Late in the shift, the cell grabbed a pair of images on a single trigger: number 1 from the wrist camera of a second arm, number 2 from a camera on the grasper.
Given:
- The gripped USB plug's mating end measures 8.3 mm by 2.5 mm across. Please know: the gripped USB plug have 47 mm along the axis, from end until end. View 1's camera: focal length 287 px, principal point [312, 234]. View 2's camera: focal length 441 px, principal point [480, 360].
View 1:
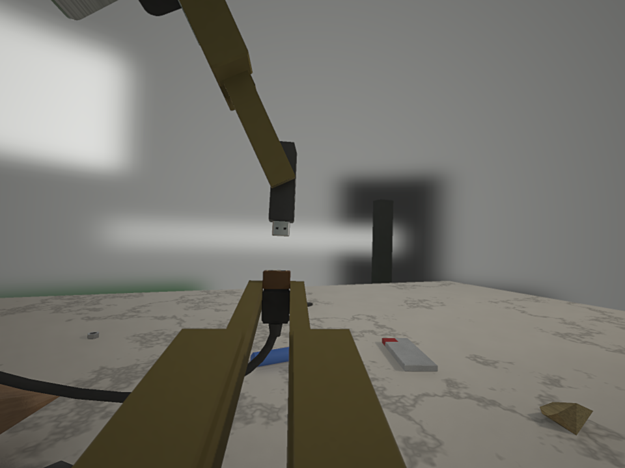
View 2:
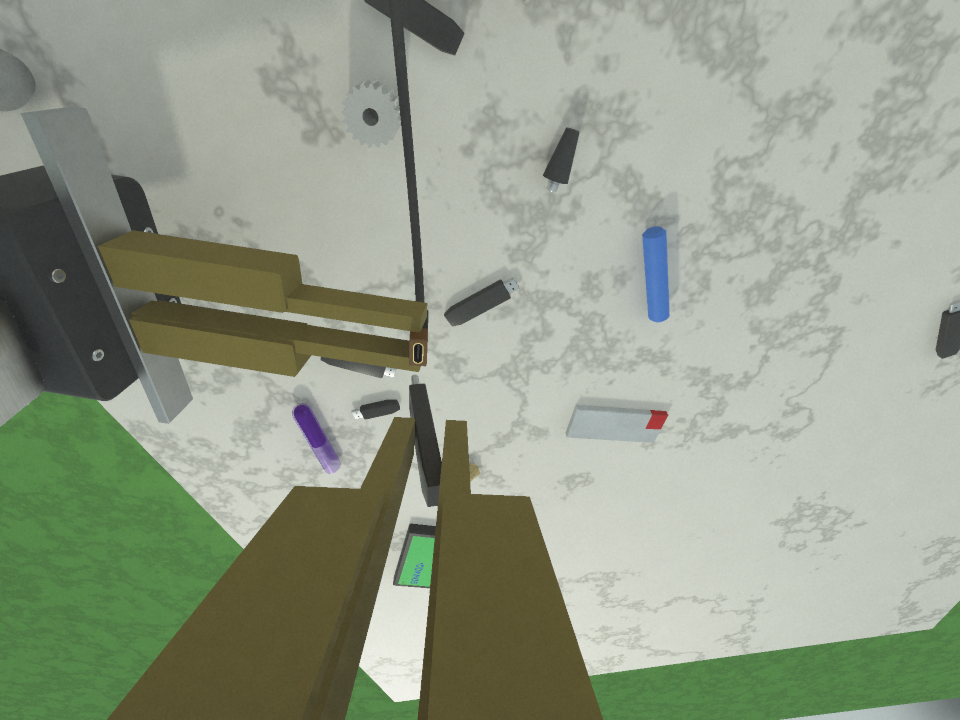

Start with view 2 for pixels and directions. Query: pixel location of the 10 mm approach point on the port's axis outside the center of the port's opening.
[417, 369]

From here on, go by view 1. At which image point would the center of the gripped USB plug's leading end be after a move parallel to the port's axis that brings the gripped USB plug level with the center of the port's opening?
[279, 270]

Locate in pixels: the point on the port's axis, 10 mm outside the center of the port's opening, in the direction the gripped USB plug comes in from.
[277, 249]

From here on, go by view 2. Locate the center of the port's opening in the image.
[418, 353]

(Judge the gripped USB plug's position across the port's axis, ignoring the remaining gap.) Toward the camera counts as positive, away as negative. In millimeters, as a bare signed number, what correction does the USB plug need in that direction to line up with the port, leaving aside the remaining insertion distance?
1.2

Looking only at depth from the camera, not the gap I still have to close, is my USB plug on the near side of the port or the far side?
It's on the far side.

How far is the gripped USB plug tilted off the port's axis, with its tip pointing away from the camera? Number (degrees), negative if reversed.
-0.8

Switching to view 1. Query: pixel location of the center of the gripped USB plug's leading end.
[280, 235]

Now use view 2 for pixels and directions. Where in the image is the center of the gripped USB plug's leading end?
[414, 383]

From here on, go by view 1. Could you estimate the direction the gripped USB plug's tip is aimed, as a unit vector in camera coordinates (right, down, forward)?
[-0.03, 0.98, -0.20]

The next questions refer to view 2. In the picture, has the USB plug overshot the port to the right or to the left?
It has overshot to the left.

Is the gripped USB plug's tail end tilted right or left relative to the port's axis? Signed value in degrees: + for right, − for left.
8.8

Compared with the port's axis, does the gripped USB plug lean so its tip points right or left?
Left

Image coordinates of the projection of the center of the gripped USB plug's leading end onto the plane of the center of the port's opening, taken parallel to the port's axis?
[416, 355]

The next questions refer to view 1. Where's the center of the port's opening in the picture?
[277, 270]

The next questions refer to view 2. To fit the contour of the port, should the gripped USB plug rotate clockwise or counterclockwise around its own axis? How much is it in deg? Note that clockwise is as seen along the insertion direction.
1.2° clockwise

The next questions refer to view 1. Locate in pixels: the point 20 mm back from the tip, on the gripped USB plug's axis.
[282, 195]

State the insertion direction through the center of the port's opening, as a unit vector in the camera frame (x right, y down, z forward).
[-0.02, 1.00, -0.05]

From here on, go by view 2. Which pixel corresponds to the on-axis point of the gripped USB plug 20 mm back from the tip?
[422, 423]

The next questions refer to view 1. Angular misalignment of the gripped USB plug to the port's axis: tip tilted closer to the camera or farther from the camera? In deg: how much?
8.7° closer

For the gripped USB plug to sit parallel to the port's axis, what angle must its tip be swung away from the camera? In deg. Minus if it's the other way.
8.7

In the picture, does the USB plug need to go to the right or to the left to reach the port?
It needs to go to the left.

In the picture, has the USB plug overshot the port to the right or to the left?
It has overshot to the right.

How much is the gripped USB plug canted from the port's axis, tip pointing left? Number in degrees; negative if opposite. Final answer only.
1.3

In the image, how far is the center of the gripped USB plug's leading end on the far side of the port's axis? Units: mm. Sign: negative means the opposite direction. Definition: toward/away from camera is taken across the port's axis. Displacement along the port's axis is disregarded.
-0.7
